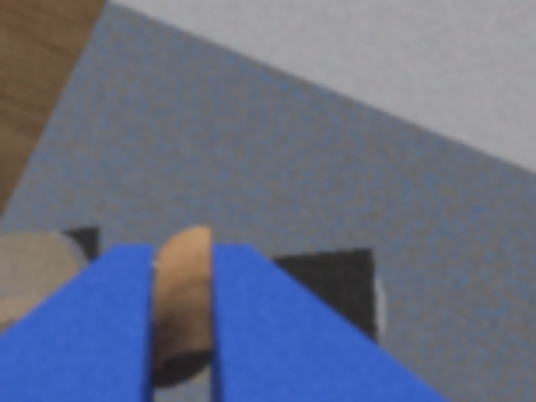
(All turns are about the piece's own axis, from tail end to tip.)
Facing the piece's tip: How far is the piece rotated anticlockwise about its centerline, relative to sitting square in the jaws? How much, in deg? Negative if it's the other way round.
-32

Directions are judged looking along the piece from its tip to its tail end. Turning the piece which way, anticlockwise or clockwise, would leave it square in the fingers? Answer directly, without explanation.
Anticlockwise

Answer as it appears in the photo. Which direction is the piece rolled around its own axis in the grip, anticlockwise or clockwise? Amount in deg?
Anticlockwise, 32 deg

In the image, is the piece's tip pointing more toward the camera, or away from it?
Away
